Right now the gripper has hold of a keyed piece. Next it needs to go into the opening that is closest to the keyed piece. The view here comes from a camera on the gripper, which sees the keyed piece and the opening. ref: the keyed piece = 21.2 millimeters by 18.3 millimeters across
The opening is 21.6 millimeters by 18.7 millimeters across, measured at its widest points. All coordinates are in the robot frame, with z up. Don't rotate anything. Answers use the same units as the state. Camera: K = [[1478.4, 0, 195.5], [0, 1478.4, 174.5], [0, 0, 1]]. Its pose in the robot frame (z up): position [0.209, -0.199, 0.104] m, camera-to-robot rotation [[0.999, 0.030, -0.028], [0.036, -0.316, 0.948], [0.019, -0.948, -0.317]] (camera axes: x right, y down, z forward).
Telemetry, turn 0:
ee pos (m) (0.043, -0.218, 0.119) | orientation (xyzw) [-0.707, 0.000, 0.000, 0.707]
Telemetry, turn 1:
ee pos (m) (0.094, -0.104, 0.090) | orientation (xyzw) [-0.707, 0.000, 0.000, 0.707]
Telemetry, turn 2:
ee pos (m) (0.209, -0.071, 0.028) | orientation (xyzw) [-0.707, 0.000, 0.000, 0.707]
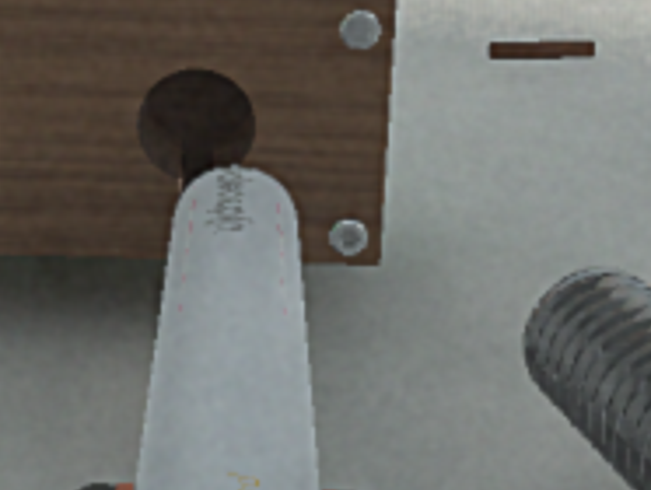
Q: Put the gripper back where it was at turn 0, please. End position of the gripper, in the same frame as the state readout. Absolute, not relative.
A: (0.043, -0.218, 0.119)
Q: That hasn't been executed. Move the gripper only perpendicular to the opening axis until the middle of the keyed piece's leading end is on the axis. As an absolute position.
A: (0.202, -0.071, 0.038)
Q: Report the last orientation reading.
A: [-0.707, 0.000, 0.000, 0.707]
